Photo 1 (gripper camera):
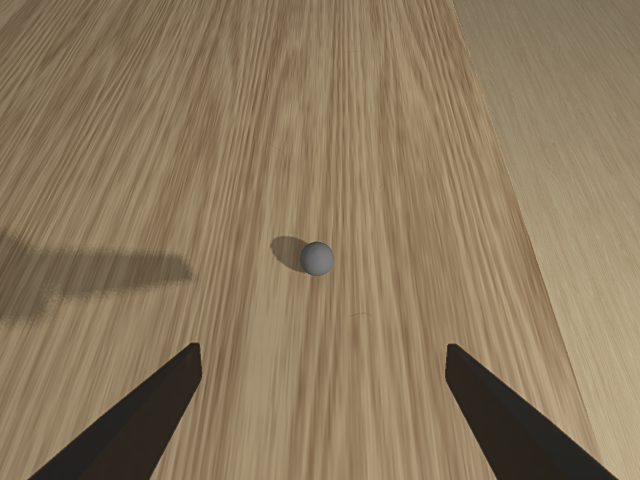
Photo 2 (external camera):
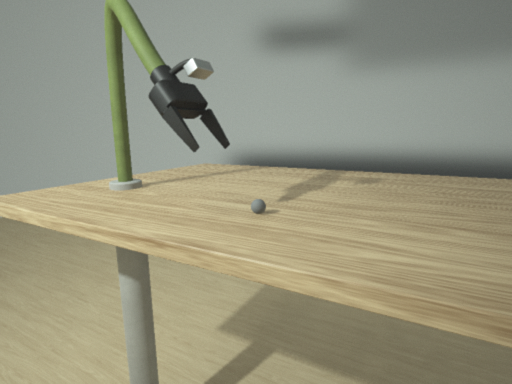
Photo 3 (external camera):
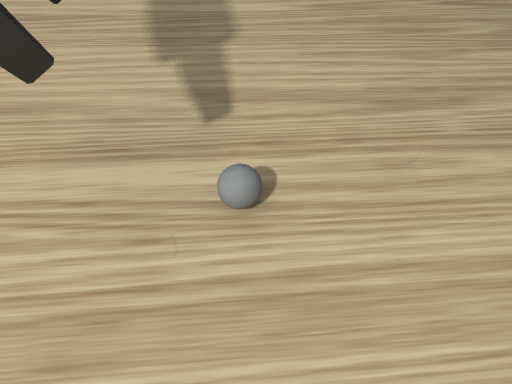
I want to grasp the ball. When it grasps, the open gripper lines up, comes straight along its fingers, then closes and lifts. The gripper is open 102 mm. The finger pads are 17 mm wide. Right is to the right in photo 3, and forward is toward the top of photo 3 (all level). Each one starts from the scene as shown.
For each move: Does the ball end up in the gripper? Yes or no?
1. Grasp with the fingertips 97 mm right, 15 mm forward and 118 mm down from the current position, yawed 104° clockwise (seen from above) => Yes
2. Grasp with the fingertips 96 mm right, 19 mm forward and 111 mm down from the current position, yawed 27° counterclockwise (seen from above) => Yes
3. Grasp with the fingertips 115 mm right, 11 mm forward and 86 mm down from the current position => No
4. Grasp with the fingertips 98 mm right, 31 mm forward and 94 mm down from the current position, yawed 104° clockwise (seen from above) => No
